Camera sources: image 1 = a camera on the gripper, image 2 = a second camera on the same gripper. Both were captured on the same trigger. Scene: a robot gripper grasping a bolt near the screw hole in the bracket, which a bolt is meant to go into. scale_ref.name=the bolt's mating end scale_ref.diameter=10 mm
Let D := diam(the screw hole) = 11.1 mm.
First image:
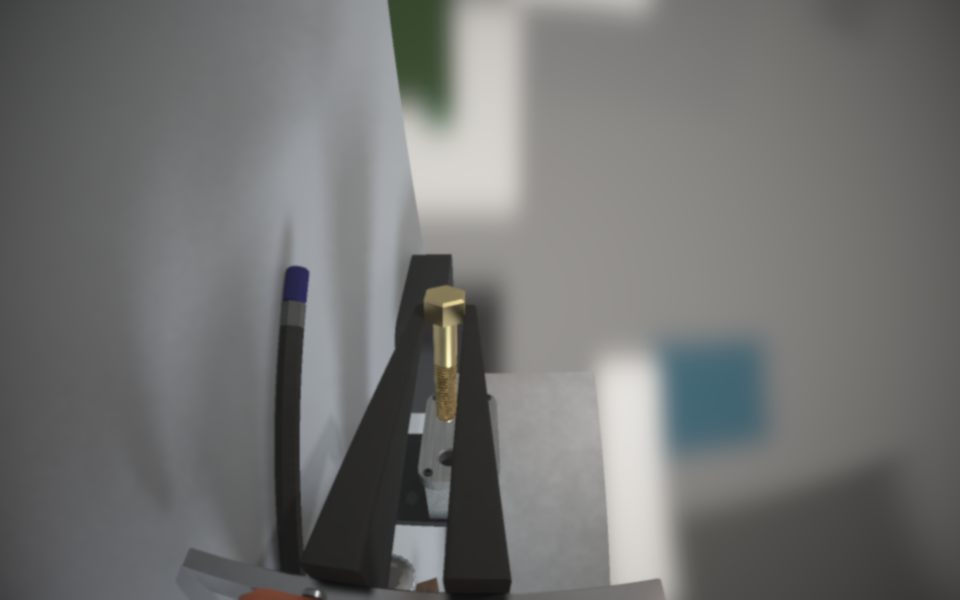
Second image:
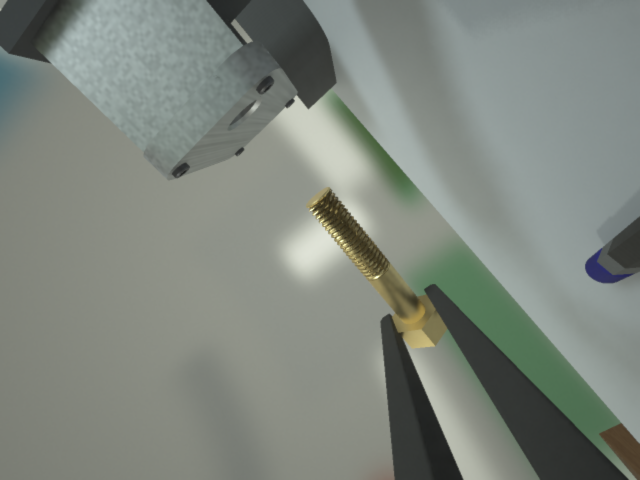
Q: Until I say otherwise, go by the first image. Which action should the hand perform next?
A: It's lined up and straight, so push it straight in.
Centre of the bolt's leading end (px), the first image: [446, 415]
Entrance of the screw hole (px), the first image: [449, 457]
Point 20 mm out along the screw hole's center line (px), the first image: [447, 430]
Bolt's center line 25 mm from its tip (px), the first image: [445, 374]
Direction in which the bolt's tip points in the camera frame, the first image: [-0.04, 0.88, 0.47]
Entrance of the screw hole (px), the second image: [244, 114]
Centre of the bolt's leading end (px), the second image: [317, 196]
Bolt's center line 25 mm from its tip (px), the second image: [364, 254]
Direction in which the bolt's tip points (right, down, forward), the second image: [-0.63, -0.73, -0.26]
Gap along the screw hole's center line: 31 mm
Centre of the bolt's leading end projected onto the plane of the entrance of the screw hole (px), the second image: [245, 114]
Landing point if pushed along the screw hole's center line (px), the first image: [449, 457]
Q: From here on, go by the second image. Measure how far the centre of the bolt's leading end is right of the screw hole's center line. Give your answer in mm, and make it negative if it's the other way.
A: 0
